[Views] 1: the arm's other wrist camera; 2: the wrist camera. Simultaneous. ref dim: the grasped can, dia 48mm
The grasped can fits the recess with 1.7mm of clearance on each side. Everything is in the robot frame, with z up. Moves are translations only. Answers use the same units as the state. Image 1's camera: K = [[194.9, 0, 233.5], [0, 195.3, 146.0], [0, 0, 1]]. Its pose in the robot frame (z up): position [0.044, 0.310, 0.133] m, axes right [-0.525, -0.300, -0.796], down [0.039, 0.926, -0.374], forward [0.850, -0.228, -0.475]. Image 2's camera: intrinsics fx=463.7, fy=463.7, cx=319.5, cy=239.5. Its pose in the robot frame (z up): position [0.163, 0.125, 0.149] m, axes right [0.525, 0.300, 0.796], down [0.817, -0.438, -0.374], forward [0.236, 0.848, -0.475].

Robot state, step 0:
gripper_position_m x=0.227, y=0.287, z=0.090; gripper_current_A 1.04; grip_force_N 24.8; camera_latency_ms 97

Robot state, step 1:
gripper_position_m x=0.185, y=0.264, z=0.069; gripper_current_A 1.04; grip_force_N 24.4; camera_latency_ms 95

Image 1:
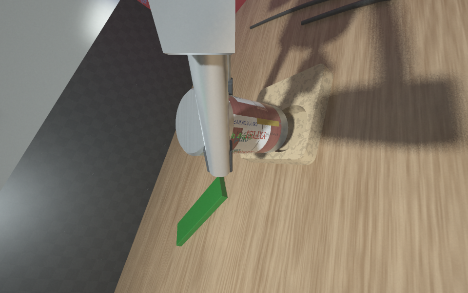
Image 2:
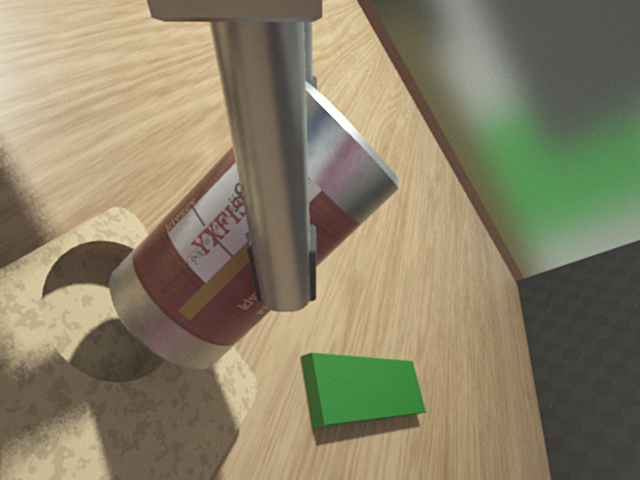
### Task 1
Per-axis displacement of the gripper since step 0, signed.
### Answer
x=-0.042, y=-0.023, z=-0.021

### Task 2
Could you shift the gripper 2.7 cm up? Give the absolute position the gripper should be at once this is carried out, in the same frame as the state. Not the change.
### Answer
x=0.185, y=0.264, z=0.096
